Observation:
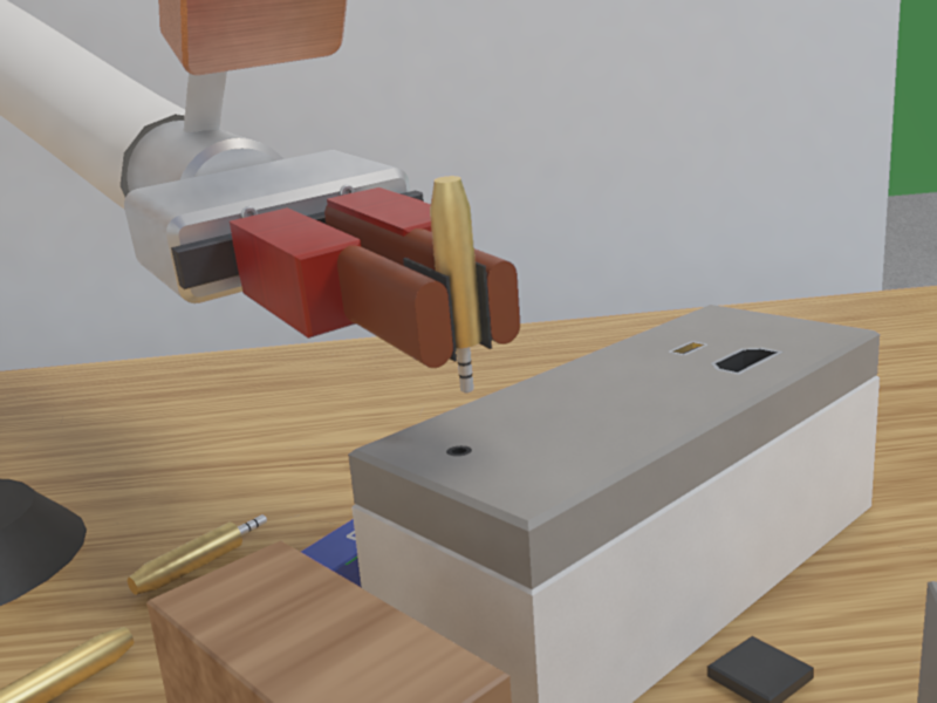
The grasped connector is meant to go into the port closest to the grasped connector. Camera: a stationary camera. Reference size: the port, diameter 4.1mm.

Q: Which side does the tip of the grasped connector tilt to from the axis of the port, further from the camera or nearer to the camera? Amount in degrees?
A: further, 6°
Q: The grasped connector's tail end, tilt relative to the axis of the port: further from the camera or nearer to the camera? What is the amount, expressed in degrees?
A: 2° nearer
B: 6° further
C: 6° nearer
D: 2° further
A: C
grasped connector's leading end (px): [467, 390]
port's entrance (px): [459, 451]
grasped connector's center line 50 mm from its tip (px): [449, 199]
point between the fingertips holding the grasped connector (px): [470, 314]
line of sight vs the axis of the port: 66°
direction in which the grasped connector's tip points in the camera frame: [0.08, 0.91, 0.40]
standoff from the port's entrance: 16 mm
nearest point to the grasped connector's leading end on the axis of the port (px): [454, 394]
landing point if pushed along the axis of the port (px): [471, 447]
